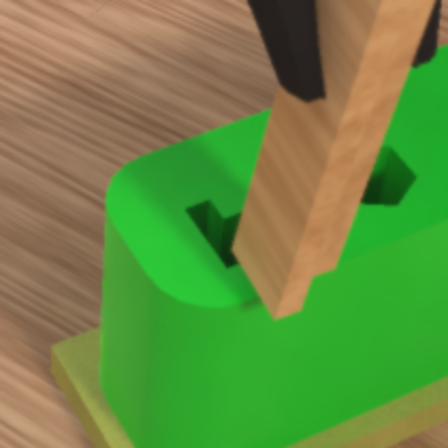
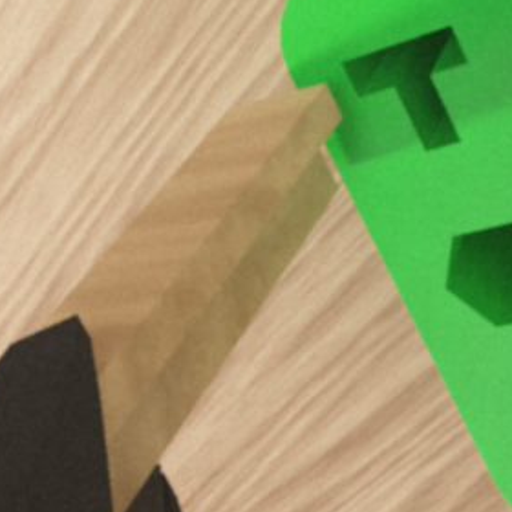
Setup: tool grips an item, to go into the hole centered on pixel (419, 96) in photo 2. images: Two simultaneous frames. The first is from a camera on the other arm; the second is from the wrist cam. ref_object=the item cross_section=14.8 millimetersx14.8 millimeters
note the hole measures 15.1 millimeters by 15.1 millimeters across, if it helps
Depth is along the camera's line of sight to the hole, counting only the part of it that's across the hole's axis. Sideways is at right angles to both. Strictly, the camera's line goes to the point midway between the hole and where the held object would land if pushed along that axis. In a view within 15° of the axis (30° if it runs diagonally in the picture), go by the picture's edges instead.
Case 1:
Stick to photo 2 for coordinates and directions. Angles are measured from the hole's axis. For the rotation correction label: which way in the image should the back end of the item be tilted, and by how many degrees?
Right, 2.9°
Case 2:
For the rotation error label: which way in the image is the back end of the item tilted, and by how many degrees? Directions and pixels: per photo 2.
Left, 2.9°
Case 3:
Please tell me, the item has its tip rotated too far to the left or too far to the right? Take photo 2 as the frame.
Too far to the right.
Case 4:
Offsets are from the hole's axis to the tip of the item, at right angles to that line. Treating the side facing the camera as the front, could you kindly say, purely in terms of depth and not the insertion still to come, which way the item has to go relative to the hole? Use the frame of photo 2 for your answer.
Toward the front
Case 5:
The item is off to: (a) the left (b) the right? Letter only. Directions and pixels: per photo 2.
a
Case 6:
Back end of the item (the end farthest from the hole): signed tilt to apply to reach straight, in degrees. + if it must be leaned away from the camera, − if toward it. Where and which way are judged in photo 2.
-6.2°
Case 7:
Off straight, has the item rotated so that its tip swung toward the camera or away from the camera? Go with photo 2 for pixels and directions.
Toward the camera
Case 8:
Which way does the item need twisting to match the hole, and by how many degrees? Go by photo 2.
Counterclockwise, 1.7°
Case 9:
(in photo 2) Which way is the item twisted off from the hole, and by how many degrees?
Clockwise, 1.7°
